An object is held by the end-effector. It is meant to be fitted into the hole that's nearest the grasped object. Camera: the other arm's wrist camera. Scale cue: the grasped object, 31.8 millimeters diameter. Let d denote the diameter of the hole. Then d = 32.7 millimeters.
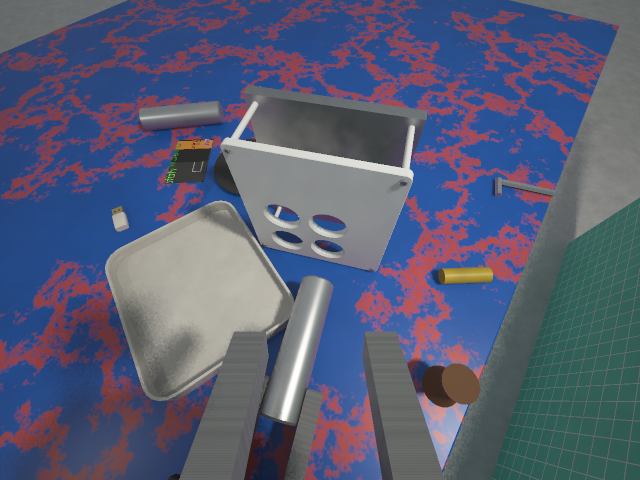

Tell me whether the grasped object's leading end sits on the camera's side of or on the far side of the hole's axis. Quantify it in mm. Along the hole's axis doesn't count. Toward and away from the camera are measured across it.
Can't tell exactly from this view: probably between 6.0 mm to the camera's side and 4.0 mm to the far side. A closer look or another angle would help.
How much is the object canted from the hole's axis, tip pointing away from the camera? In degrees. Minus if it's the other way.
0
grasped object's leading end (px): [318, 281]
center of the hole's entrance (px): [327, 249]
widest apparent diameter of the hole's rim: 31 px
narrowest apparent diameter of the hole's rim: 14 px
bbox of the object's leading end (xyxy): [304, 275, 331, 287]
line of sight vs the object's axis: 70°
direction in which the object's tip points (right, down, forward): [0.26, -0.84, 0.48]
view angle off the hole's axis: 63°
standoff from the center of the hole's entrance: 37.2 mm
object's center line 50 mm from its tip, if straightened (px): [303, 332]
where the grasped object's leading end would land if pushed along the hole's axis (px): [327, 249]
